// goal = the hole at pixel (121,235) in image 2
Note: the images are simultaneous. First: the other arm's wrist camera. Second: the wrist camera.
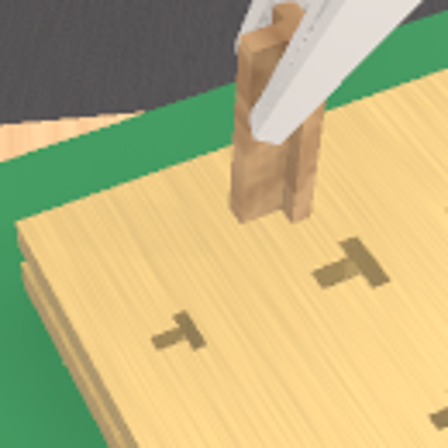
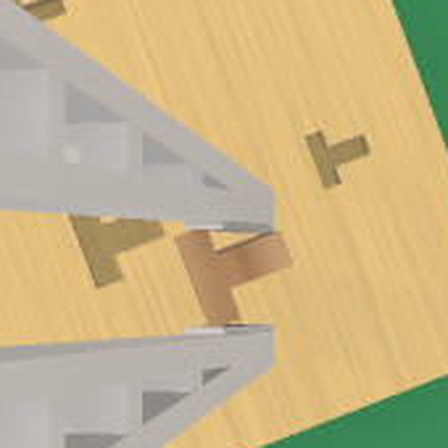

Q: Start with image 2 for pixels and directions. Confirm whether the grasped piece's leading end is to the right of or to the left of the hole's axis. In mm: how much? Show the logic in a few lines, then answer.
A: Tip at (228,262), hole at (121,235)
Gap along the axis ≈ 13.2 mm
Pushed straight in, it lands at (225,261)
Its miss has a component of 103.9 px to the right
Scale that way ≈ 7.5 px/mm
Offset = 103.9 / 7.5 = 13.9 mm
So: 13.9 mm right
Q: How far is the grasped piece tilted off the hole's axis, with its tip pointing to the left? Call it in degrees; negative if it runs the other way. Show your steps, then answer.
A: Tip at (228,262)
30 mm back along its center line: (238,264)
If it were straight, that would be at (238,264)
The difference has a component of 0.0 px to the right
At about 9.07 px/mm, that's 0.0 / 9.07 = 0.0 mm
Its rear end leans asin(0.0 / 30) = 0° that way
So: 0
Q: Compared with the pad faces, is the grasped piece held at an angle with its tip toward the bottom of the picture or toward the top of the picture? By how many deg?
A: 1 deg up
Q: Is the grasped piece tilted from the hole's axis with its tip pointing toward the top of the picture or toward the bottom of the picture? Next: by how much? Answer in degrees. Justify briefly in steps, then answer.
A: Tip at (228,262)
30 mm back along its center line: (238,264)
If it were straight, that would be at (238,264)
The difference has a component of 0.1 px toward the bottom of the picture
At about 9.05 px/mm, that's 0.1 / 9.05 = 0.0 mm
Its rear end leans asin(0.0 / 30) = 0° that way
So: 0 deg
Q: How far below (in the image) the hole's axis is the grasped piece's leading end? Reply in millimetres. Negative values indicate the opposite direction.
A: +3.5
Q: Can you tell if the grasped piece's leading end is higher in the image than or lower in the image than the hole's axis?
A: lower
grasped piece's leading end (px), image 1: (264,205)
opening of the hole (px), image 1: (345,268)
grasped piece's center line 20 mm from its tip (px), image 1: (272,115)
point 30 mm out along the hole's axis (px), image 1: (366,141)
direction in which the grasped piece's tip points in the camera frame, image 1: [-0.01, 0.66, 0.75]
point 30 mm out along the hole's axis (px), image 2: (114,233)
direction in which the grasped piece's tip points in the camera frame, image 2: [-0.12, -0.02, 0.99]
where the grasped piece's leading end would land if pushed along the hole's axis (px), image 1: (259,257)
